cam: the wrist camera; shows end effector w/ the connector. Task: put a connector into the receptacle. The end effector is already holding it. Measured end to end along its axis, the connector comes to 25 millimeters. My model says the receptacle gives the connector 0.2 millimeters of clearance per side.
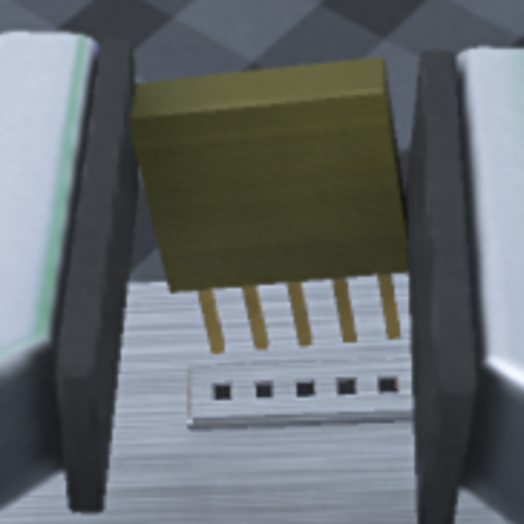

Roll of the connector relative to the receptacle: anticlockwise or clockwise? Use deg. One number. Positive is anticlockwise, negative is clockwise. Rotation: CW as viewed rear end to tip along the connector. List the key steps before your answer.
Across its tip, its midline runs from (212, 349) to (400, 334)
Matched to the receptacle, that would run from (211, 353) to (400, 330)
So it's rolled about 3° clockwise
So: -3
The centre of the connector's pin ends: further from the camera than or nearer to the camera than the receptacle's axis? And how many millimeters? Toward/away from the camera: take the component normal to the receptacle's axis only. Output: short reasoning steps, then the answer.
Tip at (305, 341), receptacle at (305, 387)
Gap along the axis ≈ 11.1 mm
Pushed straight in, it lands at (309, 420)
Its miss has a component of 33.2 px nearer to the camera
Scale that way ≈ 10.02 px/mm
Offset = 33.2 / 10.02 = 3.3 mm
So: 3.3 mm nearer
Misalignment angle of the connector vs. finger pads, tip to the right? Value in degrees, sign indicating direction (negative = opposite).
11
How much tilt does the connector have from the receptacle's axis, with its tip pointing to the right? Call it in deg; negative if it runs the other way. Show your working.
Tip at (305, 341)
20 mm back along its center line: (265, 136)
If it were straight, that would be at (298, 175)
The difference has a component of 31.4 px to the left
At about 13.88 px/mm, that's 31.4 / 13.88 = 2.3 mm
Its rear end leans asin(2.3 / 20) = 7° that way, so its tip points to the right
So: 7
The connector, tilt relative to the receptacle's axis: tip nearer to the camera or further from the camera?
nearer
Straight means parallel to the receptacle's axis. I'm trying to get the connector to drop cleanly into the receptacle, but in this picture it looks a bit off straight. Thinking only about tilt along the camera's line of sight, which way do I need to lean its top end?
Toward the camera
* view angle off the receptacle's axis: 35°
